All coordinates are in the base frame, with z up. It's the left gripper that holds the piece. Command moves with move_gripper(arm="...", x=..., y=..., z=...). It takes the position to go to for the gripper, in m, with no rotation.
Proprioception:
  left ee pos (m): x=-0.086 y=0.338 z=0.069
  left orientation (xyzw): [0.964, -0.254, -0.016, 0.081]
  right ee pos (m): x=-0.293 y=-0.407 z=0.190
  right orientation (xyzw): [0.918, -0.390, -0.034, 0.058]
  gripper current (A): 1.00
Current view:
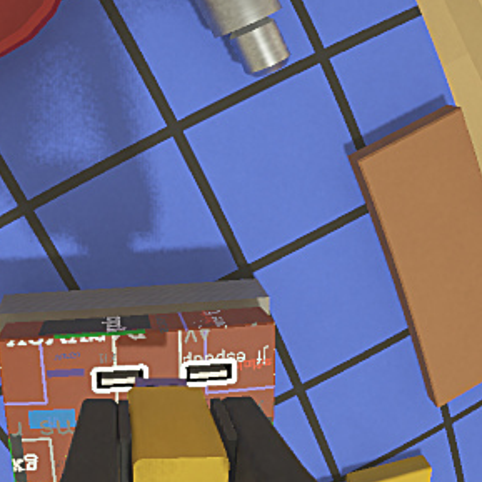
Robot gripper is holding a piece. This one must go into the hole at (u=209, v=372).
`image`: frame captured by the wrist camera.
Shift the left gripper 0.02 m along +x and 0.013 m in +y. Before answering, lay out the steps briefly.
Now at x=-0.086 y=0.338 z=0.069
Move by x=0.020 y=0.013 z=0.000
x: -0.086 + 0.020 = -0.066
y: 0.338 + 0.013 = 0.351
z: 0.069 + 0.000 = 0.069
So: move_gripper(arm="left", x=-0.066, y=0.351, z=0.069)
